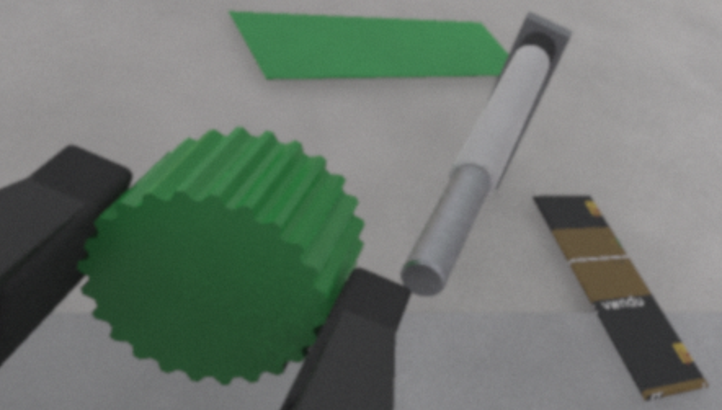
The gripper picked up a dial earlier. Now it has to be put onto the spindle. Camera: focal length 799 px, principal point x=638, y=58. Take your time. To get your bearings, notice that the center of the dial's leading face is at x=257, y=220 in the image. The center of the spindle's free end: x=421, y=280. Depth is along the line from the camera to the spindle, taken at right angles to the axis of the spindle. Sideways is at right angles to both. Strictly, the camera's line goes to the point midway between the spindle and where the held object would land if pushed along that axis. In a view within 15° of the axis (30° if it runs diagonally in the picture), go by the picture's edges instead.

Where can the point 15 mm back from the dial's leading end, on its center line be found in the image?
x=214, y=279
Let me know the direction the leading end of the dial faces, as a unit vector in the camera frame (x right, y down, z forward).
[0.00, -0.40, 0.92]
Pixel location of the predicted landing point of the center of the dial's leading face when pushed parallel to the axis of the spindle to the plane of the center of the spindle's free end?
x=262, y=214
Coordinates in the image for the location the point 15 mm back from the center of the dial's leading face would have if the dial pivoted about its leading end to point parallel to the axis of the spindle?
x=205, y=279
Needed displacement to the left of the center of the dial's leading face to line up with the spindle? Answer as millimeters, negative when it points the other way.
-28.1
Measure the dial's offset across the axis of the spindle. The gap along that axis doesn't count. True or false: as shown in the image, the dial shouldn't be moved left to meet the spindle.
True
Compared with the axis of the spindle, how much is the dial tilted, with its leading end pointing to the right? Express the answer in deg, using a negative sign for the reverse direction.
-4
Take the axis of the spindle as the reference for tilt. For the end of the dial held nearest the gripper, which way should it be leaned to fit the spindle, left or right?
left
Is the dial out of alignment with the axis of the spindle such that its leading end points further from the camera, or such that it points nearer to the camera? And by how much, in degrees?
further, 3°
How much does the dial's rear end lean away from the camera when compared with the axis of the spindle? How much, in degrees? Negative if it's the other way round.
-3
